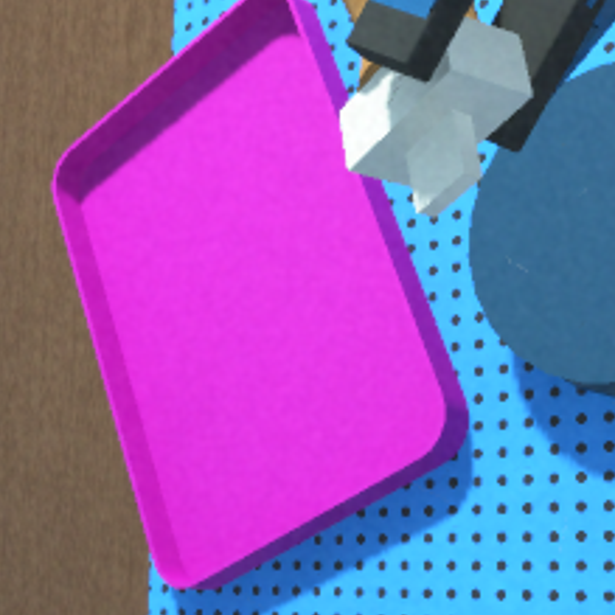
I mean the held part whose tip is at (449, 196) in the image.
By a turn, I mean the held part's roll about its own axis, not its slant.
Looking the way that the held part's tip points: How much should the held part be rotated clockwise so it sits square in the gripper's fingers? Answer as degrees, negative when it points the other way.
-19
